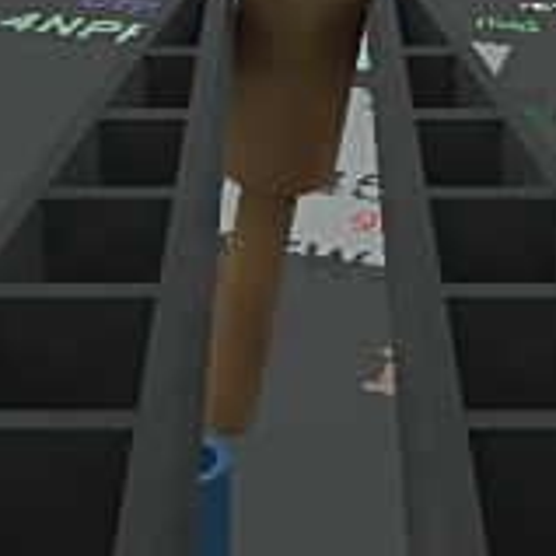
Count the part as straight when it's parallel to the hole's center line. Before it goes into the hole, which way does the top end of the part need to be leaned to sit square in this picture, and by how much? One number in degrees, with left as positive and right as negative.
8°
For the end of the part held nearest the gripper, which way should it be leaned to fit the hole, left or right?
left
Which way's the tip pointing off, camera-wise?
Away from the camera.
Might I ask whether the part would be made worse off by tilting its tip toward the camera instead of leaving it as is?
No
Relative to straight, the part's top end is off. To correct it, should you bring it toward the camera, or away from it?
away
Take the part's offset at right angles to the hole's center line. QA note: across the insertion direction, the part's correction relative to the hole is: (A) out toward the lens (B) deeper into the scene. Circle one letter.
B
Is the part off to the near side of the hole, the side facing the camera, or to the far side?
near
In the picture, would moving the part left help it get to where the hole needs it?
Yes
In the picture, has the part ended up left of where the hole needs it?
No
